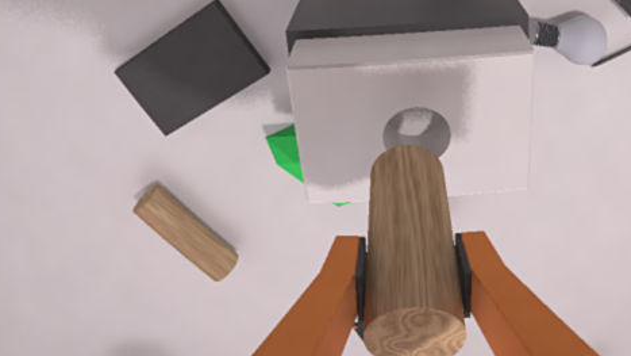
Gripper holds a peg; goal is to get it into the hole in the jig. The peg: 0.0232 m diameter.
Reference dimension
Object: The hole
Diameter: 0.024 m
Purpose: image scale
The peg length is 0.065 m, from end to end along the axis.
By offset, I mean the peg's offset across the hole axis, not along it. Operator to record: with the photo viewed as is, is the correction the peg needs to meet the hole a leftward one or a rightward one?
Rightward

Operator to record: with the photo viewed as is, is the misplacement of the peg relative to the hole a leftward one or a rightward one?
Leftward

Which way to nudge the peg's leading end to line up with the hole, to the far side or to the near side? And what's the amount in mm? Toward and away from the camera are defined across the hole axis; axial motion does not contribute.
Far side, 0.3 mm

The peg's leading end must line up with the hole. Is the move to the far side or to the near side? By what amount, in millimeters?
Far side, 0.3 mm
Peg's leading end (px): (407, 175)
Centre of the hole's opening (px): (416, 137)
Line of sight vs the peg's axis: 36 deg
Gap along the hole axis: 23.4 mm
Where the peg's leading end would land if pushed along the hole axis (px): (405, 137)
